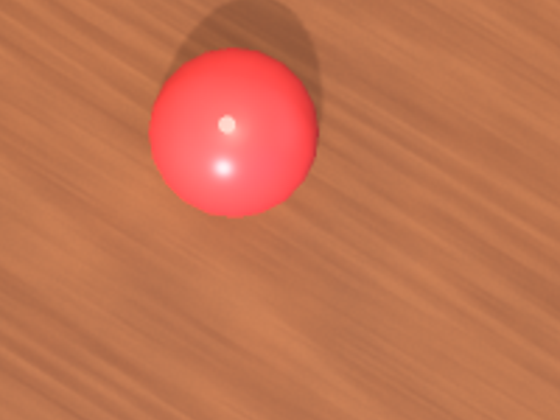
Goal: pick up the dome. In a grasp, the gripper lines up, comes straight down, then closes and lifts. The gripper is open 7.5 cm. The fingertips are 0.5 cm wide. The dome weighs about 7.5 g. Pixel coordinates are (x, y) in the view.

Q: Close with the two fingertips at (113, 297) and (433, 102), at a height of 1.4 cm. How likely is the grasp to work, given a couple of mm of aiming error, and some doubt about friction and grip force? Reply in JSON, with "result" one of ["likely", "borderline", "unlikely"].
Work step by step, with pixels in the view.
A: Way in: clear.
Between the pads: nothing. They close 0.3 cm to the side of it.
Answer: {"result": "unlikely"}
